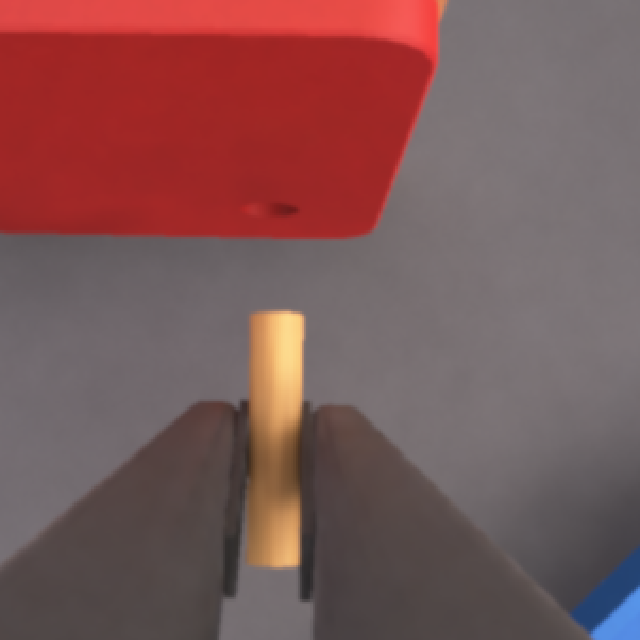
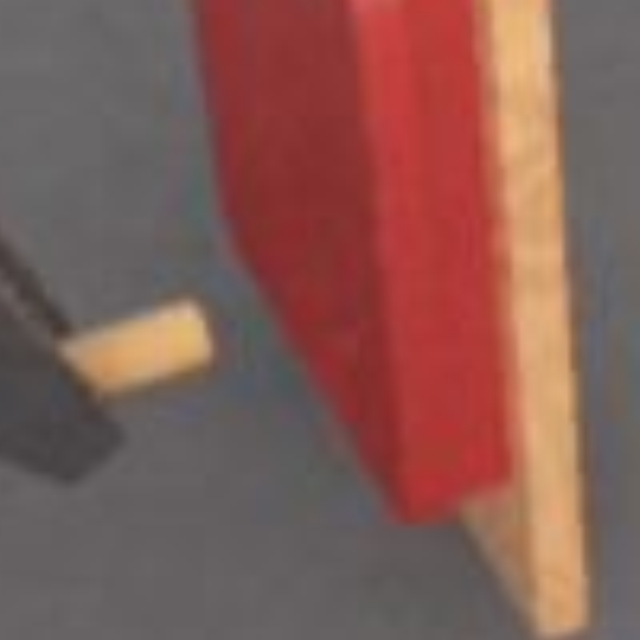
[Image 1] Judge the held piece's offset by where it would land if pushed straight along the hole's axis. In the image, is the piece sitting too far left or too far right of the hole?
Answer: Right
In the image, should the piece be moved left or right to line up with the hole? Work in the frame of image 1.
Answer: Left
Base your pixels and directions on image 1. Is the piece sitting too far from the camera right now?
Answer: No
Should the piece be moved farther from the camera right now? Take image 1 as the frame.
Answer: Yes
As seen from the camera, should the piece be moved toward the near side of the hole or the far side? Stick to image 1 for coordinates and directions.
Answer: far
